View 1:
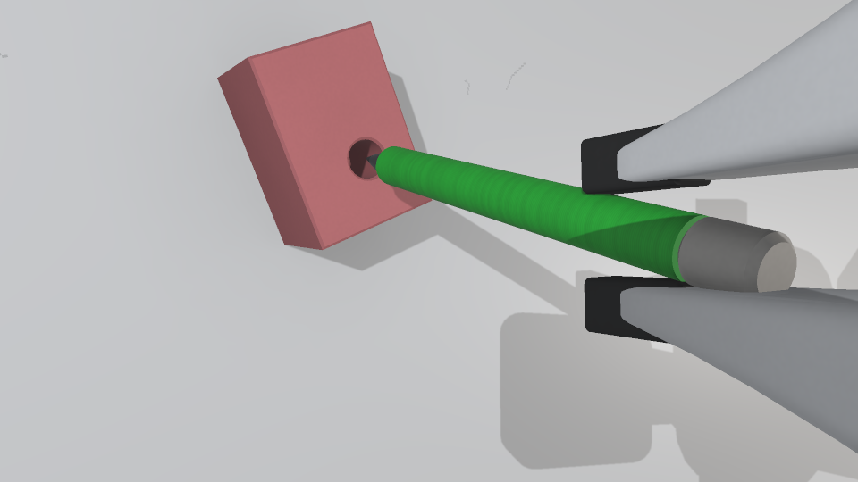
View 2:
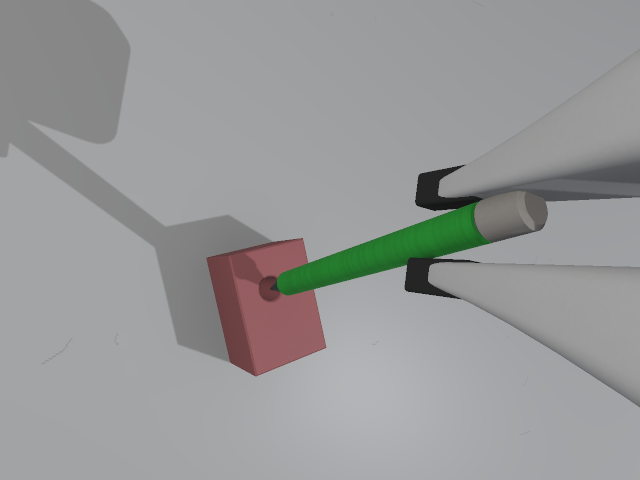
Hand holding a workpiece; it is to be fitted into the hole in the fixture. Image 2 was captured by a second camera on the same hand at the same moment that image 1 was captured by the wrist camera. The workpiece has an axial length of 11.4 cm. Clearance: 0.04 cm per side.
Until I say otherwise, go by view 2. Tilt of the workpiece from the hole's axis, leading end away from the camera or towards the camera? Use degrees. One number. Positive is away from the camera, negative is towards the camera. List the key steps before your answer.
Leading end at (271, 288)
50 mm back along its center line: (342, 266)
If it were straight, that would be at (339, 295)
The difference has a component of 1.0 px away from the camera
At about 2.73 px/mm, that's 1.0 / 2.73 = 0.4 mm
Its back end leans asin(0.4 / 50) = 0° that way
Final answer: 0

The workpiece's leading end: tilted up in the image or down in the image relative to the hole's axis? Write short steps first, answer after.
Leading end at (271, 288)
50 mm back along its center line: (342, 266)
If it were straight, that would be at (339, 295)
The difference has a component of 28.7 px up in the image
At about 3.29 px/mm, that's 28.7 / 3.29 = 8.7 mm
Its back end leans asin(8.7 / 50) = 10° that way, so its leading end points down in the image
Final answer: down

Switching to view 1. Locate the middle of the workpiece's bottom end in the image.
(368, 158)

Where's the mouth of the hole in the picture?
(367, 158)

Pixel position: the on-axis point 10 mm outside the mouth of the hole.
(384, 156)

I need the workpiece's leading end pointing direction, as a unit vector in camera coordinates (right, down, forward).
[-0.50, -0.22, 0.84]

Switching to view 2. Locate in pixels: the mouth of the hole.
(271, 288)

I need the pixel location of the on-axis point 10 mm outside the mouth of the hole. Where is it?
(282, 289)

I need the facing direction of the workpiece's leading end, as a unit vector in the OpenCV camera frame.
[-0.53, 0.23, 0.82]

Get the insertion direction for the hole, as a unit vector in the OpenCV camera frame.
[-0.51, 0.06, 0.86]

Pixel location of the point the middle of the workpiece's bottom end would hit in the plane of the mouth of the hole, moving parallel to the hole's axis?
(270, 288)

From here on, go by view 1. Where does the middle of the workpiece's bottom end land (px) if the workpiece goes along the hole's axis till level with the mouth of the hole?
(367, 158)
